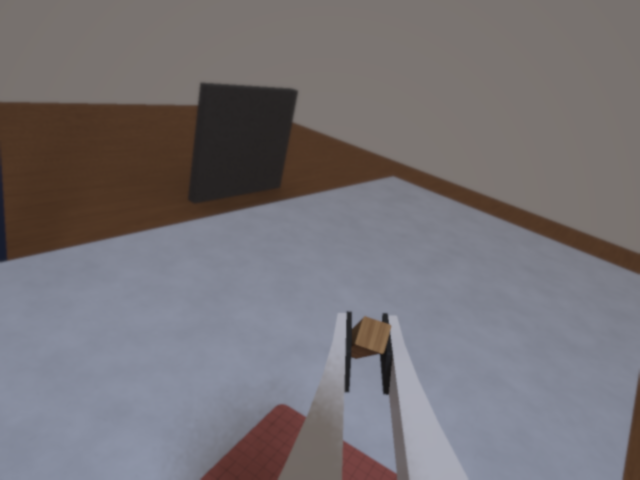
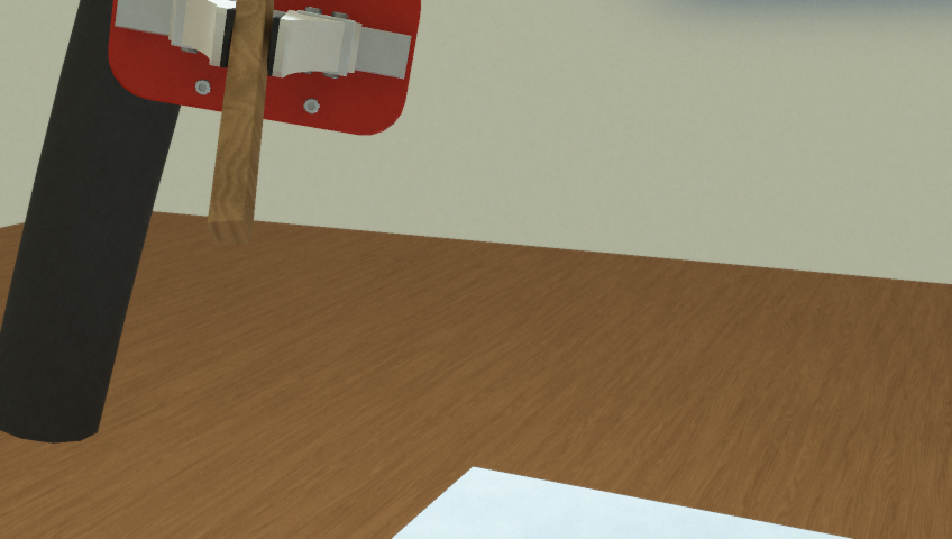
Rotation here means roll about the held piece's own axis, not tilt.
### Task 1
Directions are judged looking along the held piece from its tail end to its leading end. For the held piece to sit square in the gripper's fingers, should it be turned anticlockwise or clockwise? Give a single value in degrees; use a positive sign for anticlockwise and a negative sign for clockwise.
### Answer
16

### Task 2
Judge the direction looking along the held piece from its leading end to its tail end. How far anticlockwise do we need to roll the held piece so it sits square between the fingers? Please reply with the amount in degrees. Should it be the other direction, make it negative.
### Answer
-16

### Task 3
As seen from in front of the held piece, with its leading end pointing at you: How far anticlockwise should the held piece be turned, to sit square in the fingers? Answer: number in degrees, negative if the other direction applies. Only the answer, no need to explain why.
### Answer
-16

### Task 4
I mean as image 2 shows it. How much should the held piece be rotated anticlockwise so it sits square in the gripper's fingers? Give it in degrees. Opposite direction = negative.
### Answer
-16

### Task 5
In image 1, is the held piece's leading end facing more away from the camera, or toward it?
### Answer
away
